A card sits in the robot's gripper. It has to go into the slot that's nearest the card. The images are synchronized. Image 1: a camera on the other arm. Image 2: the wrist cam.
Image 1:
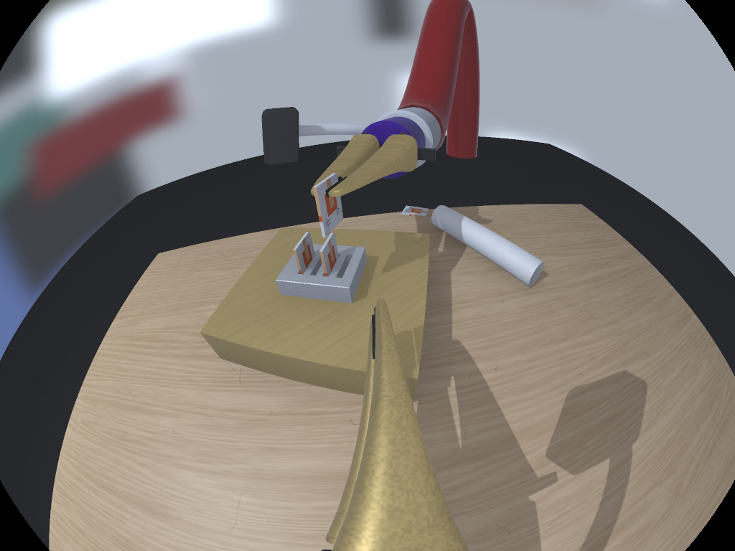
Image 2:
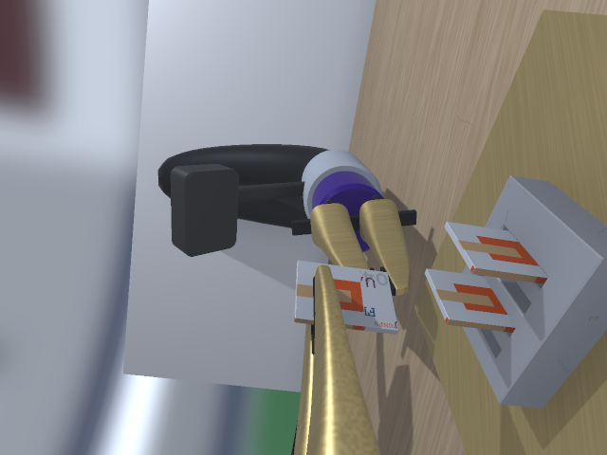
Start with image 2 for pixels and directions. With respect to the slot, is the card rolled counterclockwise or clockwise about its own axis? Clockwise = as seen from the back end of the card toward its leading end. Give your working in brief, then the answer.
Across its leading end, its midline runs from x=386, y=274 to x=398, y=332
Matched to the slot, that would run from x=385, y=278 to x=400, y=328
So it's rolled about 9° clockwise
So: Clockwise
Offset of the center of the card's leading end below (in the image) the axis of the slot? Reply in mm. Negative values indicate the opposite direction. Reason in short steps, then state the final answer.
Leading end at x=392, y=301, slot at x=480, y=322
Gap along the axis ≈ 30.9 mm
Pushed straight in, it lands at x=480, y=312
Its miss has a component of 10.0 px up in the image
Scale that way ≈ 3.03 px/mm
Offset = 10.0 / 3.03 = 3.3 mm
So: -3.3
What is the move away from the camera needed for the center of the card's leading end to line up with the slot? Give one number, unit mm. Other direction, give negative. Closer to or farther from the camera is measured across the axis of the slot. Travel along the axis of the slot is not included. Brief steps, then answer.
Image 2: leading end at x=392, y=301, slot at x=480, y=322
Image 1: leading end at x=333, y=227, slot at x=344, y=264
Let g be the gap along the axis, d the offset away from image 2's camera, and s the offset downward in image 2
s ≈ -3.3 mm
In image 2 it looks 26.6 mm out along the axis: 0.86 g + 0.51 d + 0.01 s = 26.6
In image 1 it looks 23.9 mm out along the axis: 0.8 g - 0.57 d + 0.2 s = 23.9
Solving: g = 30.8 mm, d = 0.2 mm
So: -0.2
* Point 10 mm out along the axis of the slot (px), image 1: x=342, y=253
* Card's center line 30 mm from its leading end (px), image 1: x=326, y=182
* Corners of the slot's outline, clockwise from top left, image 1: x=346, y=253, x=352, y=254, x=342, y=277, x=335, y=276
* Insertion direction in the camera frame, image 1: [0.07, 0.76, 0.64]
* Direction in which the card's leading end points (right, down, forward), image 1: [0.07, 0.76, 0.64]
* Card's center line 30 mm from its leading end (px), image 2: x=302, y=289
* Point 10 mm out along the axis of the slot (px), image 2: x=452, y=319
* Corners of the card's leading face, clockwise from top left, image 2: x=387, y=272, x=399, y=330, x=396, y=334, x=386, y=276
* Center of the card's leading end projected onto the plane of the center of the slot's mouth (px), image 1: x=340, y=266
